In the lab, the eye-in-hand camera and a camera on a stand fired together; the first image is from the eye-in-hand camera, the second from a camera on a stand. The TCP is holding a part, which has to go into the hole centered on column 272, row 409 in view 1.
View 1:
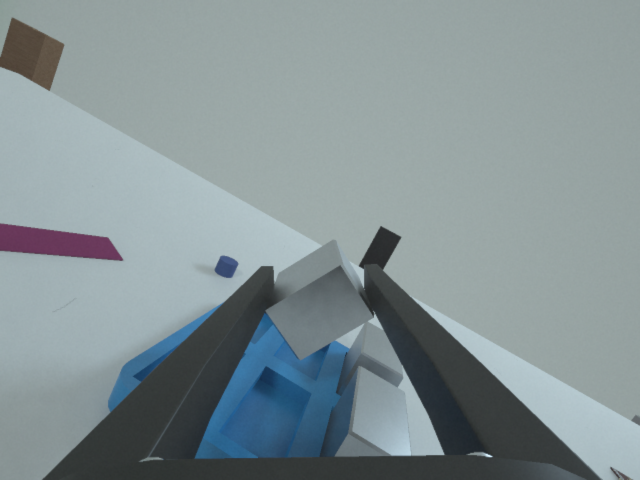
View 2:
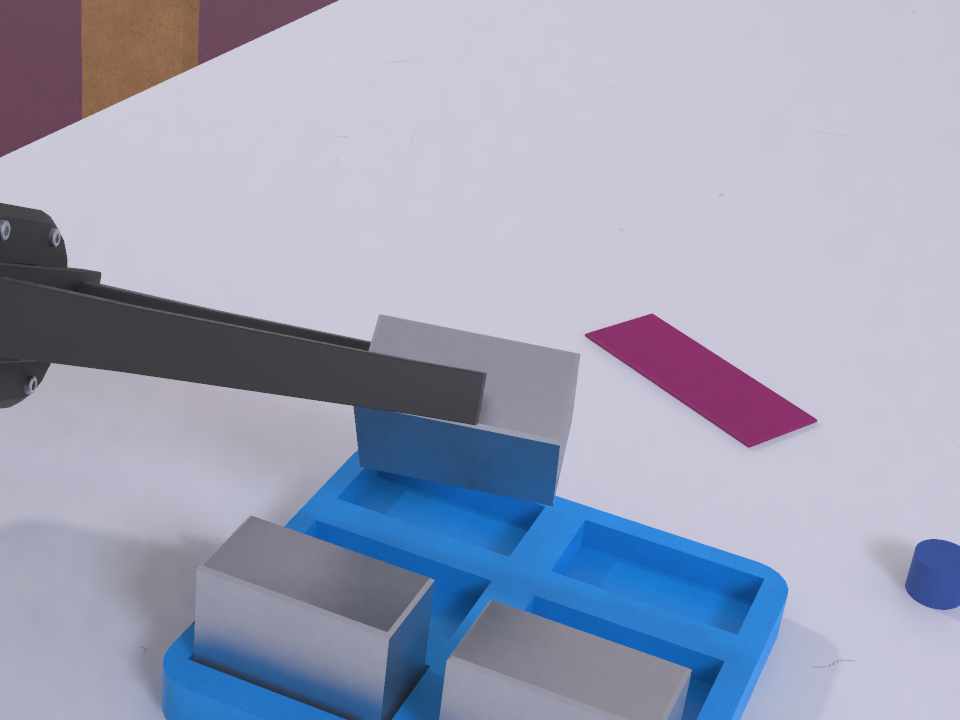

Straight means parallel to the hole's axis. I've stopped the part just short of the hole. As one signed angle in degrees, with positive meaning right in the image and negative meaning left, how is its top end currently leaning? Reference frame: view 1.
30.5°

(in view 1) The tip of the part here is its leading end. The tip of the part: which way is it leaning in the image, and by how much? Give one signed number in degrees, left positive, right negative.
30.5°

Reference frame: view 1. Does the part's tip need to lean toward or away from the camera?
It needs to lean away from the camera.

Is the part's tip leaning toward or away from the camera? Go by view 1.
It's leaning toward the camera.

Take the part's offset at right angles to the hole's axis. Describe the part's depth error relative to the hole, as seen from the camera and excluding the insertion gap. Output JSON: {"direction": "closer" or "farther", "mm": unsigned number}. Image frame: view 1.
{"direction": "farther", "mm": 14.0}

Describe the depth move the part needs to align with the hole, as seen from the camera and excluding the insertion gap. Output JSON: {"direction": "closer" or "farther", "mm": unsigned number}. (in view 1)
{"direction": "closer", "mm": 14.0}

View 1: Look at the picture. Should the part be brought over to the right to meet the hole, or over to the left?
right

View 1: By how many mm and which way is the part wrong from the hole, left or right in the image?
15.0 mm left

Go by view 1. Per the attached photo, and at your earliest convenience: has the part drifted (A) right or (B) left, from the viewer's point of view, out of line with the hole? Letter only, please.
B
